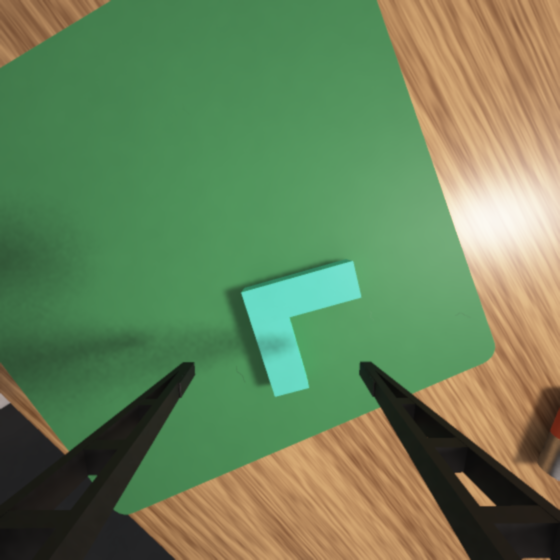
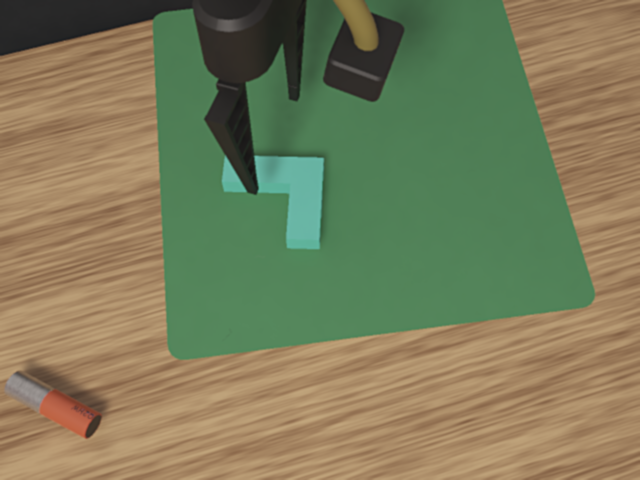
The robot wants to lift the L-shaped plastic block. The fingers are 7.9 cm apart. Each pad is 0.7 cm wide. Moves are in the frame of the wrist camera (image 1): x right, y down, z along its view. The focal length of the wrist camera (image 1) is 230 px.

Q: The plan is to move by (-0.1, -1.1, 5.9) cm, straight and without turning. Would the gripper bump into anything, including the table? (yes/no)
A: yes

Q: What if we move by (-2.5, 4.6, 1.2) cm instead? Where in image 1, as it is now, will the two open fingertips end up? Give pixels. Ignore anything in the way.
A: (156, 445) and (304, 444)

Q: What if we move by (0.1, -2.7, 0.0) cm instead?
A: (197, 312) and (361, 312)

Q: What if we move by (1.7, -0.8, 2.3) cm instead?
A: (238, 338) and (374, 338)
